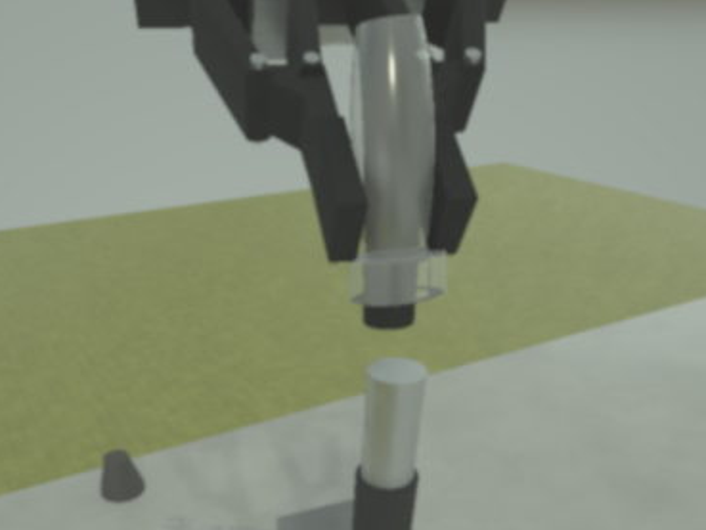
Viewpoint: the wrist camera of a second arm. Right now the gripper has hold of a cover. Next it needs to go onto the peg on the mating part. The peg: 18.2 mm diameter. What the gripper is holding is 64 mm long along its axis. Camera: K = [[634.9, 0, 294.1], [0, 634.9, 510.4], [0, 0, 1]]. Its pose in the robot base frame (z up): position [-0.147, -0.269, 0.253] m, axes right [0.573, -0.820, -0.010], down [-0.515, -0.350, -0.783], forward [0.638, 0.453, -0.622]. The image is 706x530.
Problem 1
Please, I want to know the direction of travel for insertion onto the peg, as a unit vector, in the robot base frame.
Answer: [0.00, 0.00, -1.00]

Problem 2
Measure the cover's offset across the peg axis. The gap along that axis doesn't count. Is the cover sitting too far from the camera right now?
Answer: Yes

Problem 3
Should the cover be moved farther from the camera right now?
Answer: No

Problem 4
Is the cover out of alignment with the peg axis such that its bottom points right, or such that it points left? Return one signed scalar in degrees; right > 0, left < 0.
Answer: 7

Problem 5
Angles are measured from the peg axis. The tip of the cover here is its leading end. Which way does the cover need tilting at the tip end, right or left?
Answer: Left

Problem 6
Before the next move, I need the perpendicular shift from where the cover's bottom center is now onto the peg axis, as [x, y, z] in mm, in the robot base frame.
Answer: [-3.9, -4.2, 0.0]

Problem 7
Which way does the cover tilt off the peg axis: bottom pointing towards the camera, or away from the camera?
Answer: Towards

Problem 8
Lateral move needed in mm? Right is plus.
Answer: 2.1 mm

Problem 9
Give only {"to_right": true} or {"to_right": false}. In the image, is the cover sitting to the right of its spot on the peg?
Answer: {"to_right": false}

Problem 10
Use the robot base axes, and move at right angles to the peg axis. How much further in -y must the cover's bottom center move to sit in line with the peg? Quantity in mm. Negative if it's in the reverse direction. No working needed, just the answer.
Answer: 4.2

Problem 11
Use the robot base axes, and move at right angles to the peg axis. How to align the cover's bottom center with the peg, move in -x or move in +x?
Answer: -x

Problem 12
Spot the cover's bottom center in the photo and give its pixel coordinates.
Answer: (396, 295)

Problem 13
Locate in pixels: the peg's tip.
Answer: (397, 370)

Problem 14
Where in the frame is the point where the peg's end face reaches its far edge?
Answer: (398, 357)

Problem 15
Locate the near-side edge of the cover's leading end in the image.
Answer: (394, 305)

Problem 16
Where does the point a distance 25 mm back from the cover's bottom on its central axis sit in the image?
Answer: (394, 201)

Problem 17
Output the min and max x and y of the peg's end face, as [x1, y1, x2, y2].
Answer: [367, 357, 427, 384]

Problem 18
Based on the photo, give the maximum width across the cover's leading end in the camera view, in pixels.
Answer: 96

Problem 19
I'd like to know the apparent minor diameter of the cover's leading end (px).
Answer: 18

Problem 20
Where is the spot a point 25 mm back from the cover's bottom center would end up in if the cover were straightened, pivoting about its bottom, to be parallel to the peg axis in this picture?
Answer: (405, 202)

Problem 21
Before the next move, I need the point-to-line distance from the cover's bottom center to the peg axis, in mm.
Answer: 5.7
